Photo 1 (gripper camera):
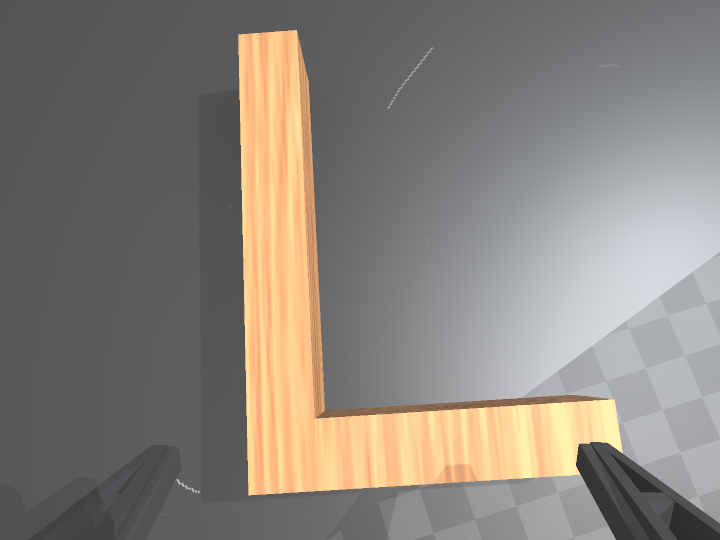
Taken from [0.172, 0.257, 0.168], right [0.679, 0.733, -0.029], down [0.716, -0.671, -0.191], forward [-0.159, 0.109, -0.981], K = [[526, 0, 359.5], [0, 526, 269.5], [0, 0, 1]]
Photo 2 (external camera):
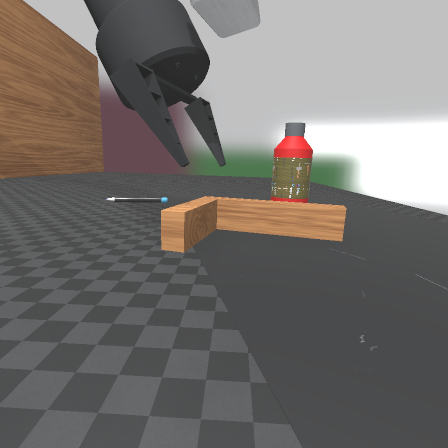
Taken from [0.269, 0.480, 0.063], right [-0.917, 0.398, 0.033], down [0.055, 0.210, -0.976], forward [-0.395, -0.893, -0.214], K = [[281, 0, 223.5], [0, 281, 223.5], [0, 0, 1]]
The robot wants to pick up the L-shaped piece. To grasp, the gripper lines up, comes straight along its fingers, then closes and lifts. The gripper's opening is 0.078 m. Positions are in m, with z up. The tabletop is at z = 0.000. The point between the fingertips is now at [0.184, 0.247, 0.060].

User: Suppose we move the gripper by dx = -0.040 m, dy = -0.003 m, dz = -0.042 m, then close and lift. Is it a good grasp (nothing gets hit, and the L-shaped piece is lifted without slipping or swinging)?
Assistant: Yes

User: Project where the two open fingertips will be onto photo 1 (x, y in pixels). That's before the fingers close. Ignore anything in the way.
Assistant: [140, 334] and [411, 331]

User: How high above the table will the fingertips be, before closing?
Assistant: 0.018 m
